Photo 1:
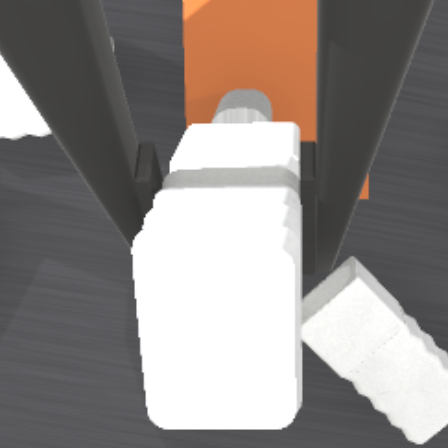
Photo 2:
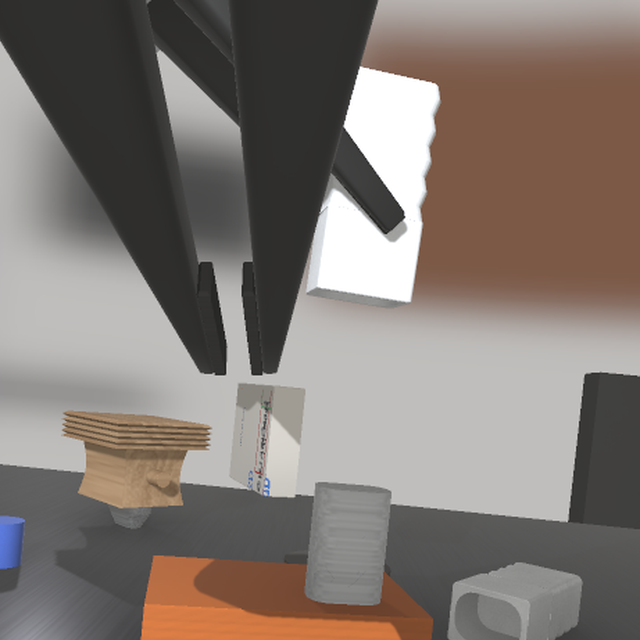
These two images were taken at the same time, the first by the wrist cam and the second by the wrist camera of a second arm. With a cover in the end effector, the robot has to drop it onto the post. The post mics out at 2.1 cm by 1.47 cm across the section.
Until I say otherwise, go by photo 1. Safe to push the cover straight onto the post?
Not yet. Tilt the cover's tail end 2° toward the top of the picture, pivoting on its leading end. Move the cover 3 mm left and 4 mm toward the bottom of the picture. Then slide it straight on.
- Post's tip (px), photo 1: (240, 150)
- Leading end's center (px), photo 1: (244, 193)
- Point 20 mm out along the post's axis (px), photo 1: (236, 170)
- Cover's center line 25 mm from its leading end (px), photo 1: (235, 242)
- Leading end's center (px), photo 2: (356, 298)
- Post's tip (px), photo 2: (353, 487)
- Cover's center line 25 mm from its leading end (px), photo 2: (369, 210)
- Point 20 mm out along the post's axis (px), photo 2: (360, 416)
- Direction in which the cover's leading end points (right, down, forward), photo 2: [-0.14, 0.99, 0.05]
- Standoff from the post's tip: 53 mm
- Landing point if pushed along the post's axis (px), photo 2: (337, 484)
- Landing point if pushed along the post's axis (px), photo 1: (253, 135)

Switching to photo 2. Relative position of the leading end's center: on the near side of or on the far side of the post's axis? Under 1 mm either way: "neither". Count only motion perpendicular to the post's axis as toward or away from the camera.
Far side

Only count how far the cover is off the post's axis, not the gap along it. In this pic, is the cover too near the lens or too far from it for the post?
Too far
